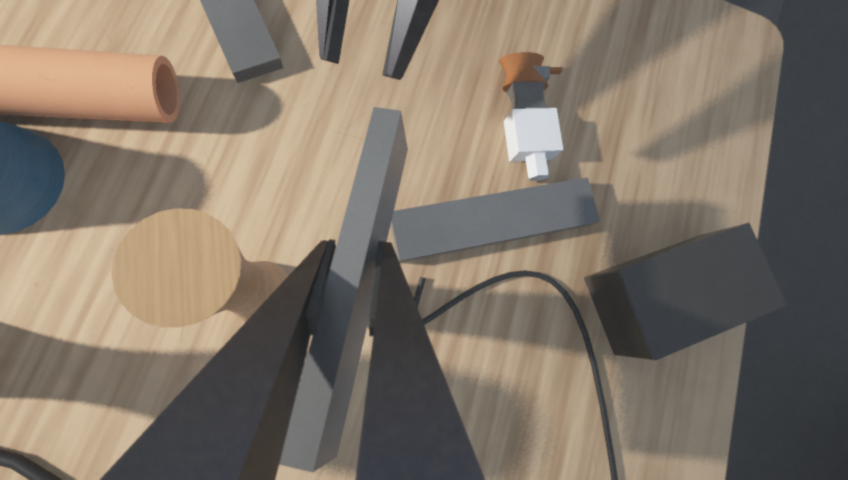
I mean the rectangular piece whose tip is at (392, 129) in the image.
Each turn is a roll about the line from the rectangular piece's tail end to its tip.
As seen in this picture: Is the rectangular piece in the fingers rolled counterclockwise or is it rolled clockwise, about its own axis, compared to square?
counterclockwise

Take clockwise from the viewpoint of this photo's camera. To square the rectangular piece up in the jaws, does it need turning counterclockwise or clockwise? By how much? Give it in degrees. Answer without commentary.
clockwise, 6 degrees
